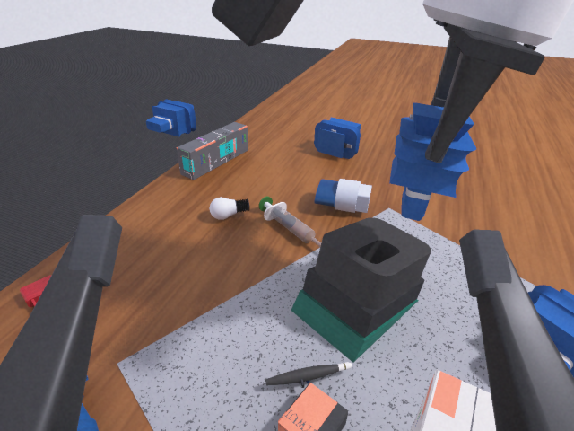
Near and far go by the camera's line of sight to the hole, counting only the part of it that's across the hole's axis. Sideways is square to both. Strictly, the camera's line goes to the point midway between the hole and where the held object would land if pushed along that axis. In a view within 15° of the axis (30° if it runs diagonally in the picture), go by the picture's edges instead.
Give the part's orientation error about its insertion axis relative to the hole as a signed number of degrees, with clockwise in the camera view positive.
-30°

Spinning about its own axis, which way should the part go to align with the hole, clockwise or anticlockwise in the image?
It should go clockwise.

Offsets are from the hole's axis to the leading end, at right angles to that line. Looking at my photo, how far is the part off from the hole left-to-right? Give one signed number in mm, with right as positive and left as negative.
+10 mm

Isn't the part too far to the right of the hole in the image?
Yes

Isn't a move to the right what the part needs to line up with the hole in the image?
No

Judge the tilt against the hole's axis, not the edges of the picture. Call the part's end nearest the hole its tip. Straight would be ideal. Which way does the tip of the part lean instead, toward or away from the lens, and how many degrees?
Away from the lens, 3°

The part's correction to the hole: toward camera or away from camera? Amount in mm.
Toward camera, 10 mm.

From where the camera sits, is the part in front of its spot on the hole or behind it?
behind

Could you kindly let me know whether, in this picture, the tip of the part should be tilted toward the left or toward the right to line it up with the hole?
The tip should be tilted toward the left.
